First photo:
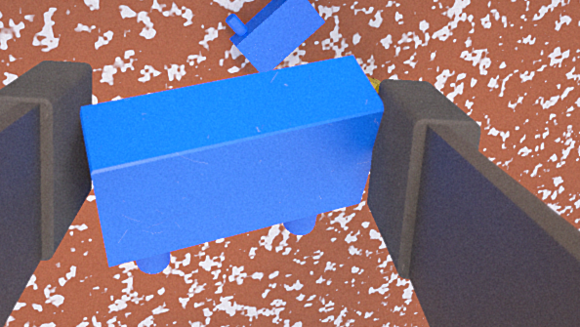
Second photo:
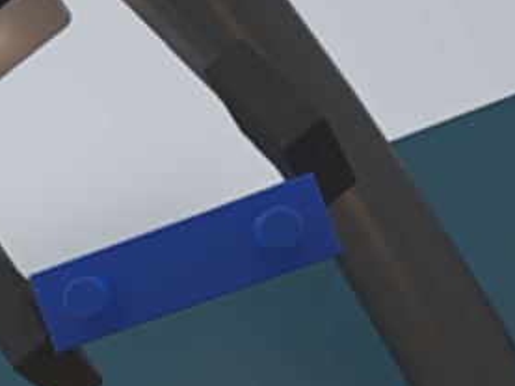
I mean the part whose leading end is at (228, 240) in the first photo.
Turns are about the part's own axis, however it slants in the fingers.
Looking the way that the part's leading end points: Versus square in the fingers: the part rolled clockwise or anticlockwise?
anticlockwise
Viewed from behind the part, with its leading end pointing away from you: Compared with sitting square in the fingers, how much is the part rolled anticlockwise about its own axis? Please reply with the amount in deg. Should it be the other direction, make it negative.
+19
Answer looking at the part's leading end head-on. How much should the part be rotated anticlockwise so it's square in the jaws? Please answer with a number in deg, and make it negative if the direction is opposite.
+19
